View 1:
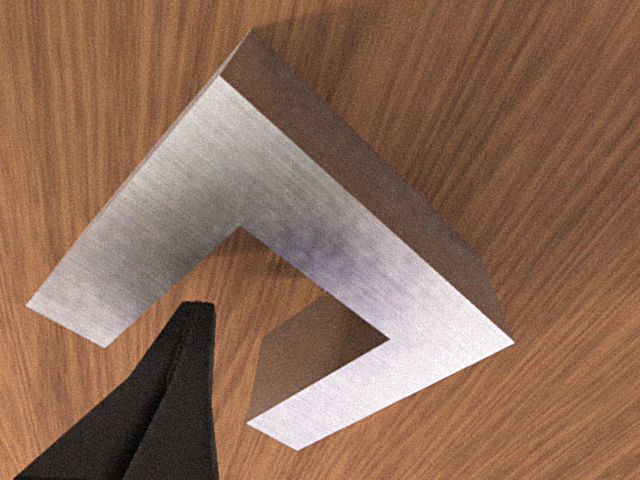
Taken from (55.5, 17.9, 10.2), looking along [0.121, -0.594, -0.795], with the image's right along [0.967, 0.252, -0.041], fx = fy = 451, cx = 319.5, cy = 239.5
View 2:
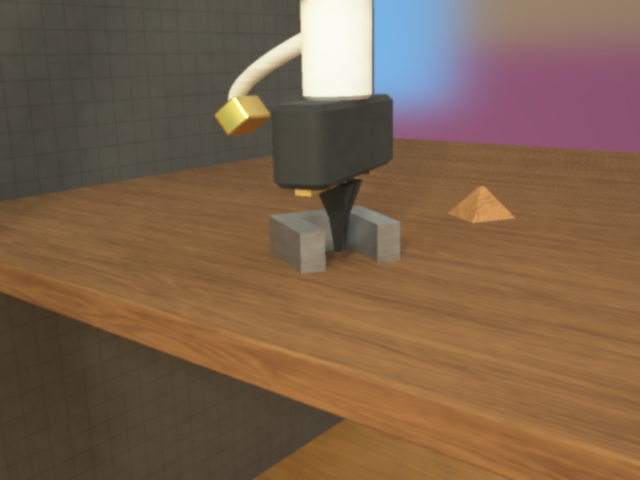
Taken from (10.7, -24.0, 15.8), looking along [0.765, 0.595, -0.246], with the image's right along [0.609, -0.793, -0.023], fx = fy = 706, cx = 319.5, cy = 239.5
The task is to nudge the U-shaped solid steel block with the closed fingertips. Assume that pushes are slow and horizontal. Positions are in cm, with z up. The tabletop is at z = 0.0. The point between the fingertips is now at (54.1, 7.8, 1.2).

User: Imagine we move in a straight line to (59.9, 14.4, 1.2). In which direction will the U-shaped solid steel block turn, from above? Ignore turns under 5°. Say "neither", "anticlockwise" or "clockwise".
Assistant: neither
